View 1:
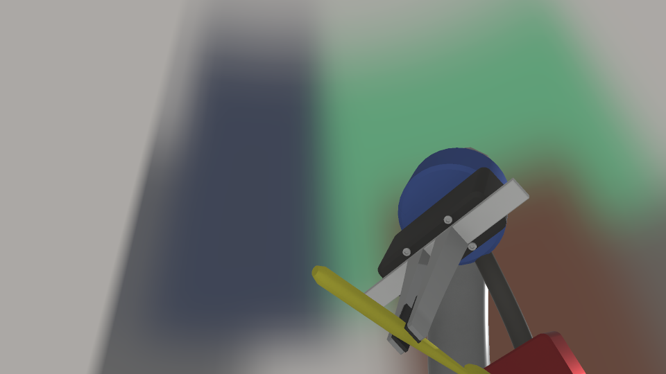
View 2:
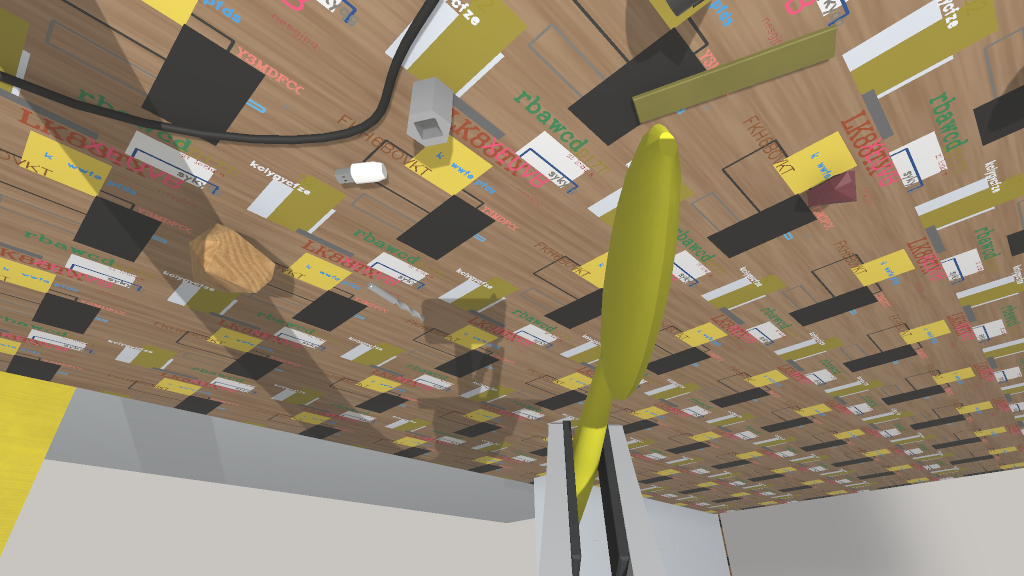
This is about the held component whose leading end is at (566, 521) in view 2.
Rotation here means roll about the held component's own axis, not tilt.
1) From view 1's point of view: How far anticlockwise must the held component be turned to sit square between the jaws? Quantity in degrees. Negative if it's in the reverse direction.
-3

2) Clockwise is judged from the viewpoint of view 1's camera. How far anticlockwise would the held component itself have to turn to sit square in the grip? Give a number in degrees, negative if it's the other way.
-3
